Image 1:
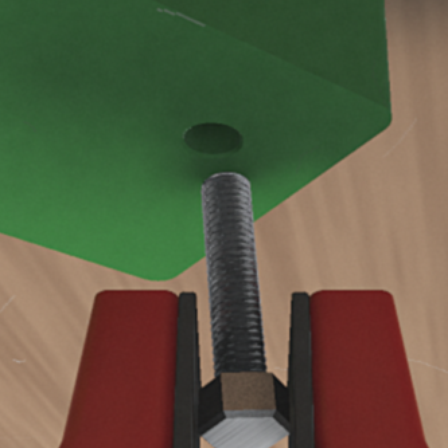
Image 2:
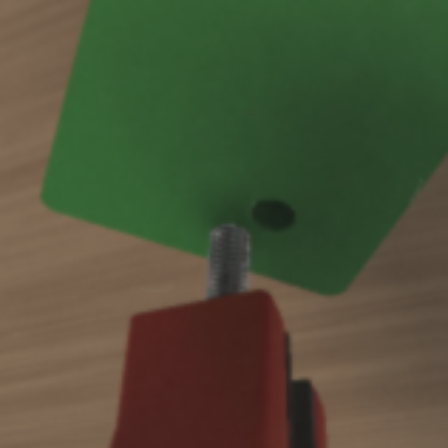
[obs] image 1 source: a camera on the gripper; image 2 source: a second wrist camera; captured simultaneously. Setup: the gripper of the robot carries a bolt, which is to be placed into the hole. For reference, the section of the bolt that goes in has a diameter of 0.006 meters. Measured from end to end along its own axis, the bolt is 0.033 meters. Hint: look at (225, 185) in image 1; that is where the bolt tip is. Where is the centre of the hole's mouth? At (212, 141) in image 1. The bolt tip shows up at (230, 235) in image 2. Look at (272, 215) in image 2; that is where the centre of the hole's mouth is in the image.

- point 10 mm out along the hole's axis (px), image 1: (211, 215)
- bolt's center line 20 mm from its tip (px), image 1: (237, 328)
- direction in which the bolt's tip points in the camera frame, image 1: [-0.07, -0.85, 0.52]
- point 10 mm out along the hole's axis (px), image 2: (263, 269)
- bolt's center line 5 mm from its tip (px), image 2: (228, 262)
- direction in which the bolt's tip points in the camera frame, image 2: [0.04, -0.86, 0.50]
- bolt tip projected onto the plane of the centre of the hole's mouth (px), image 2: (231, 226)
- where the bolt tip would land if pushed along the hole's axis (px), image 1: (225, 173)
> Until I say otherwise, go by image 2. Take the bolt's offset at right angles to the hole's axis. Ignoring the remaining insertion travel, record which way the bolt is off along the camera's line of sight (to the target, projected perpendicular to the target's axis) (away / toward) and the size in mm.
Away, 4 mm
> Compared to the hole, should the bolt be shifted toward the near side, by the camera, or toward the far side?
Toward the near side, 4 mm.
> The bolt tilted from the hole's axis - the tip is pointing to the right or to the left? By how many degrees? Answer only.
6° left
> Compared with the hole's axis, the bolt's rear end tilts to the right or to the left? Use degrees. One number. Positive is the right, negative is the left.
6
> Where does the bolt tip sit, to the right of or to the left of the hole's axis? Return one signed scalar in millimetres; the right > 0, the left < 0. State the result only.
-6
